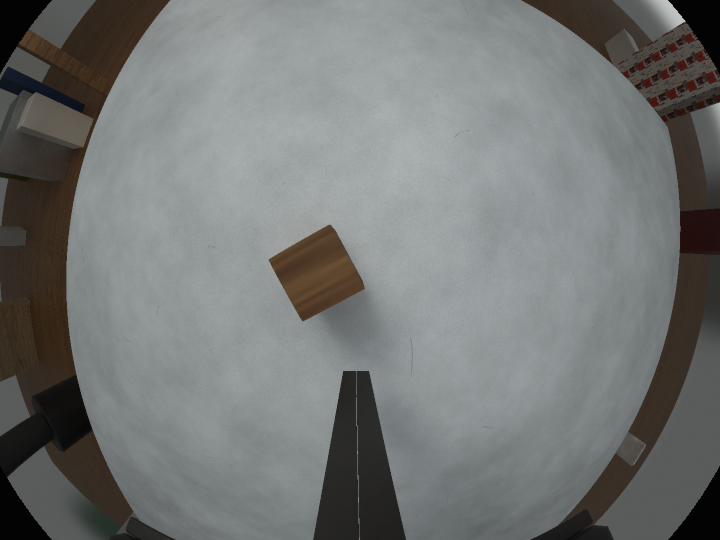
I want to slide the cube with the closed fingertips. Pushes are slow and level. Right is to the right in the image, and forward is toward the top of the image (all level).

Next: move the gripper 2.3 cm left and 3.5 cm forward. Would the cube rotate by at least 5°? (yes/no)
yes
